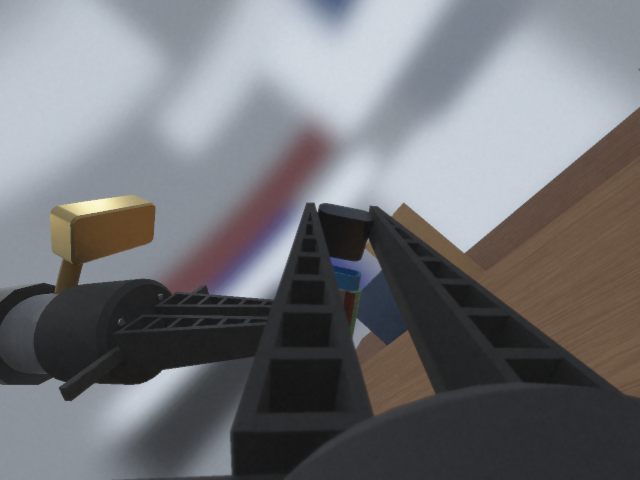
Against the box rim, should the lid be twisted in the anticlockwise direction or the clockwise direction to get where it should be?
clockwise
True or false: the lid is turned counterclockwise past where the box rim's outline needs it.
True
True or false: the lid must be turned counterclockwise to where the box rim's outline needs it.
False
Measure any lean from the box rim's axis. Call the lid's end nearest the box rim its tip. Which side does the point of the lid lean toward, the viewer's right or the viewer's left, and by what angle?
The viewer's left, 6°
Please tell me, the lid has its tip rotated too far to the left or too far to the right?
Too far to the left.
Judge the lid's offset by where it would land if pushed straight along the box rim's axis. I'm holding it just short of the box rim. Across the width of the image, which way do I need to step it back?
To the right.
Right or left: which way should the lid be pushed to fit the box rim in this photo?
It should be pushed to the right.
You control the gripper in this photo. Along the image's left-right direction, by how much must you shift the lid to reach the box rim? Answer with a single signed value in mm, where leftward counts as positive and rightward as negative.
-3.2 mm
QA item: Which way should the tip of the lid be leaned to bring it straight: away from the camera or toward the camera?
The tip should be leaned 9° toward the camera.
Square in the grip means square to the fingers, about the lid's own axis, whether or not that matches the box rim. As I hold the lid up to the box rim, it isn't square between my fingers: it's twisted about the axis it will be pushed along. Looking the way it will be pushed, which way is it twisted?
Clockwise
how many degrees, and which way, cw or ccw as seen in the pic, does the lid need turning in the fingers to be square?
5° ccw
